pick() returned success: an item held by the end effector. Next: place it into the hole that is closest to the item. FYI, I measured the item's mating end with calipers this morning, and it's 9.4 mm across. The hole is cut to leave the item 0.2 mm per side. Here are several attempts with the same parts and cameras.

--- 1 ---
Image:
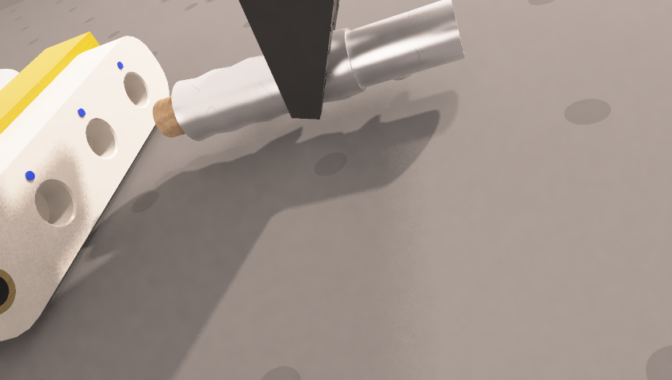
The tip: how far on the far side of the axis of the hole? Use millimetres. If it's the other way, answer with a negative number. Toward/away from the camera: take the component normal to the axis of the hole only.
0.0
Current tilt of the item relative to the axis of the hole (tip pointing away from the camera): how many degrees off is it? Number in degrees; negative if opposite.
0
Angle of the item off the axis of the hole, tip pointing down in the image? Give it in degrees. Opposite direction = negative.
0
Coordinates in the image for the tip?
(165, 119)
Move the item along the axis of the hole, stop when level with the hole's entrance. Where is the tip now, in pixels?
(102, 138)

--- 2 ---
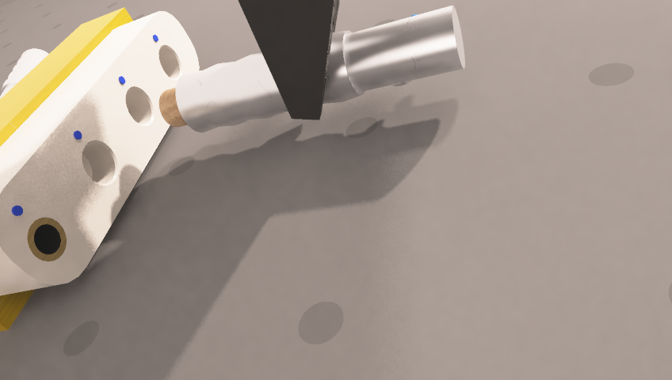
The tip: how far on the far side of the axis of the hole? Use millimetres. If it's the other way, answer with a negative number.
-5.8
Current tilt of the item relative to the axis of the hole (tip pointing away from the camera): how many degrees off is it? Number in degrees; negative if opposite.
5
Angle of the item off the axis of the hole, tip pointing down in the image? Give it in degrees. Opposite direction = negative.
-2
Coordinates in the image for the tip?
(171, 108)
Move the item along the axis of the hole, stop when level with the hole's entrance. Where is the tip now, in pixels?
(131, 121)

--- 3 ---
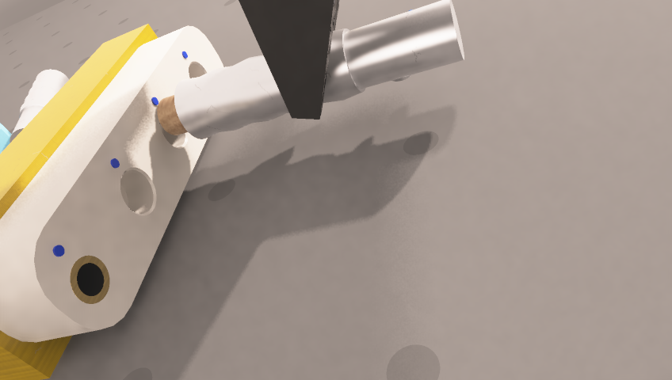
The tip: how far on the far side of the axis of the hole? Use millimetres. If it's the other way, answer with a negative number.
-1.0
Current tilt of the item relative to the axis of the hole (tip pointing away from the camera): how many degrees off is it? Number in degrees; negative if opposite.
3
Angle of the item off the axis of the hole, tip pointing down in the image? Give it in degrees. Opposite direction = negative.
-2
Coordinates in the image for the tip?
(170, 117)
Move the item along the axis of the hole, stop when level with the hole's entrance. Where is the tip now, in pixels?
(167, 117)

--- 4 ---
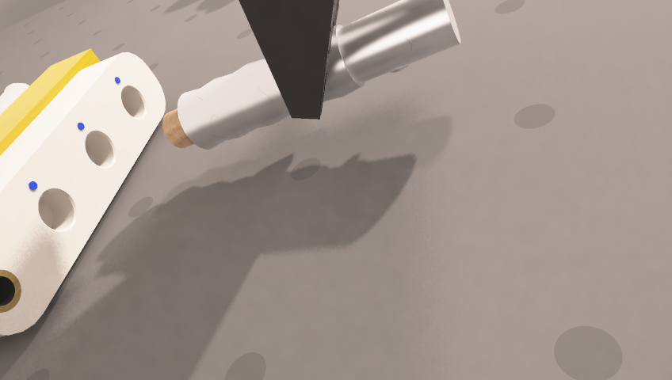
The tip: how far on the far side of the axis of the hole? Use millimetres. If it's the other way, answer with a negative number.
-4.2
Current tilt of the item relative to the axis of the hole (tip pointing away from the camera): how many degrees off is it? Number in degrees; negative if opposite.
3
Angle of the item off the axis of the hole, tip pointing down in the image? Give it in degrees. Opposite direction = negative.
4
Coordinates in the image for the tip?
(175, 130)
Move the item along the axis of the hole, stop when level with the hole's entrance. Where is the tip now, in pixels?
(92, 158)

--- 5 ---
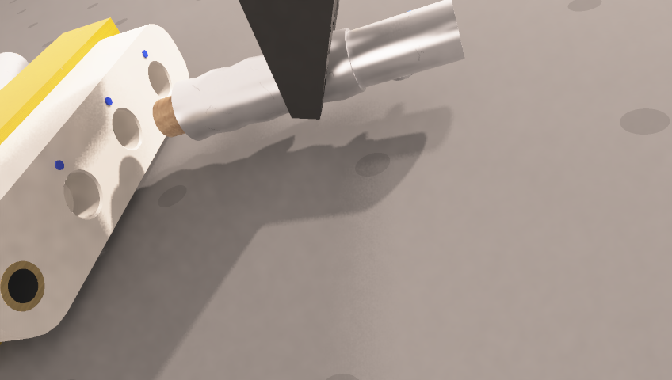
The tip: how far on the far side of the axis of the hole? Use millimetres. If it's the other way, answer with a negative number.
1.4
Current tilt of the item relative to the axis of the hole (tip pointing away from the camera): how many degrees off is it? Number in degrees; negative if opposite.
1
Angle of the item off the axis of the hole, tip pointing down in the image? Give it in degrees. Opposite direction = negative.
2
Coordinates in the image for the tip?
(164, 118)
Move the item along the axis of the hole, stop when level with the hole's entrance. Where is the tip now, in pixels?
(131, 127)
